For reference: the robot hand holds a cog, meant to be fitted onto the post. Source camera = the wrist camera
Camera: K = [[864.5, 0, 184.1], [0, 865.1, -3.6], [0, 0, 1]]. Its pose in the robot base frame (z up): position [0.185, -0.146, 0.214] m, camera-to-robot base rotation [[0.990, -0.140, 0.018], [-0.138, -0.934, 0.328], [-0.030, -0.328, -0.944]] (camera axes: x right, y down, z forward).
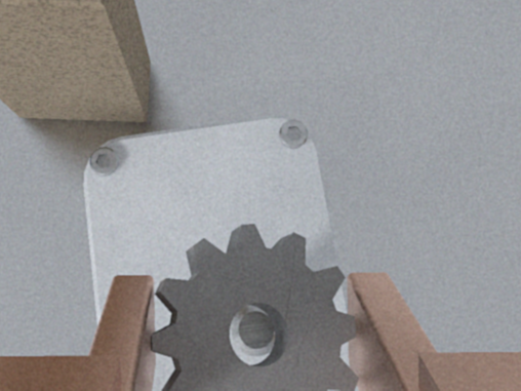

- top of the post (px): [256, 329]
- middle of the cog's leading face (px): [247, 334]
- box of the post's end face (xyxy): [238, 311, 274, 349]
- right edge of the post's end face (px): [274, 330]
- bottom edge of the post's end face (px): [256, 349]
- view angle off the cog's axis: 11°
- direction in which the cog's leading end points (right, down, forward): [-0.12, 0.37, 0.92]
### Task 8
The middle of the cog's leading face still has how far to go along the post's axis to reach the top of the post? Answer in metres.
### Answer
Can't tell exactly when looking along the axis: about 0.000 to 0.014 m. A look from the side would help.
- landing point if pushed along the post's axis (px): [245, 333]
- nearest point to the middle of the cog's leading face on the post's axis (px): [258, 331]
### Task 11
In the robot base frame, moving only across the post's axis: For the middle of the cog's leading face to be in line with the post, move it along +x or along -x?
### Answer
+x
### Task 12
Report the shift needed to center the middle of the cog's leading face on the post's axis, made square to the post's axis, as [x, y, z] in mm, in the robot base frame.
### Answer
[1.6, 0.2, 0.0]
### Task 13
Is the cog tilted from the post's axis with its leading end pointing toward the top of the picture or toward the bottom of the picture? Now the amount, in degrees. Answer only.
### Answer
down, 3°
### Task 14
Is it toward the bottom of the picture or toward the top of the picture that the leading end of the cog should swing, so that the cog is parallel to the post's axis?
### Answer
up
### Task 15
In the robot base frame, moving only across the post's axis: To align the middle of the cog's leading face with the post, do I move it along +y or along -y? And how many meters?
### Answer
0.000 m
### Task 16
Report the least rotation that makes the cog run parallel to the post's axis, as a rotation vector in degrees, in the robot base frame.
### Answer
[1, -9, 0]
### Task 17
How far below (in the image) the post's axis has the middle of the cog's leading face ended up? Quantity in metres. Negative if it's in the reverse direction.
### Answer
0.000
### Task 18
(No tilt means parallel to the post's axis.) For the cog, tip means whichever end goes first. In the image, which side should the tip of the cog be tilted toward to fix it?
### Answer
Right
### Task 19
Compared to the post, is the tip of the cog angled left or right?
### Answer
Left.
